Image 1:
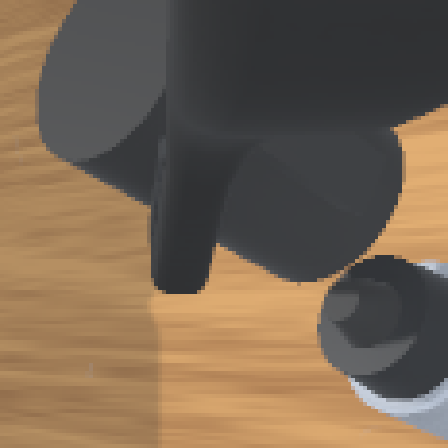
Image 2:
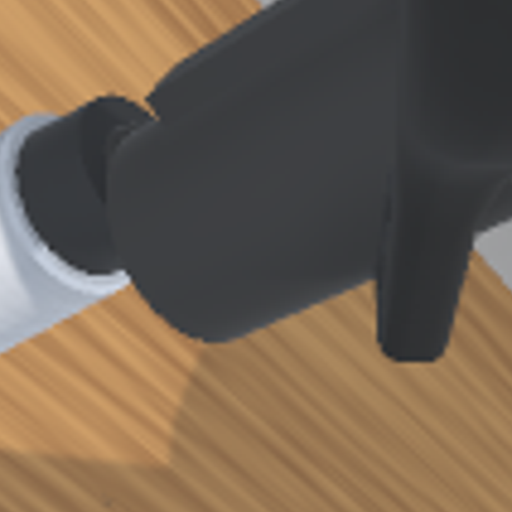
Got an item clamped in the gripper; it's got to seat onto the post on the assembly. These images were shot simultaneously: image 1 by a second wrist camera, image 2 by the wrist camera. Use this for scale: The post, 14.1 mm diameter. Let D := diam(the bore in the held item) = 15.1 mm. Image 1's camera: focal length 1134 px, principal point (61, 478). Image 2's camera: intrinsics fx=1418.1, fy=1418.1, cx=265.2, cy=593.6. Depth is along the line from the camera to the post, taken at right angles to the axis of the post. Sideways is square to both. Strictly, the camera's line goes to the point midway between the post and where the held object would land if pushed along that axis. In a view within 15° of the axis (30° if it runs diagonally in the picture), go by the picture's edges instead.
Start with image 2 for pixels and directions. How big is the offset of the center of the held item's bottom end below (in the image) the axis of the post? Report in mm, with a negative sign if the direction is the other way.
7.0
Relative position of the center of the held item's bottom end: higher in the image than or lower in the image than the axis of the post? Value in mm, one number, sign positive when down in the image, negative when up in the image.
7.0
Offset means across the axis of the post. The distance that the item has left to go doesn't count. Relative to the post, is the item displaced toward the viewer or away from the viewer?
Toward the viewer
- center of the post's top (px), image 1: (341, 299)
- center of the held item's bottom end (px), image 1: (325, 197)
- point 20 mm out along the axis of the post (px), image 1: (210, 229)
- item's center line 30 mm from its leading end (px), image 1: (112, 60)
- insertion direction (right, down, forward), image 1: [0.73, 0.20, 0.65]
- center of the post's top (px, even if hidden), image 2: (176, 140)
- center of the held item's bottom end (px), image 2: (187, 236)
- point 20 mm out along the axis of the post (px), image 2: (361, 26)
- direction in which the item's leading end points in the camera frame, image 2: [-0.73, 0.20, 0.65]
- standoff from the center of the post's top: 2.1 mm
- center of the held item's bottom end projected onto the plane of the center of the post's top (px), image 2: (169, 246)
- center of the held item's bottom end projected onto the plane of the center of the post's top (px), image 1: (337, 205)
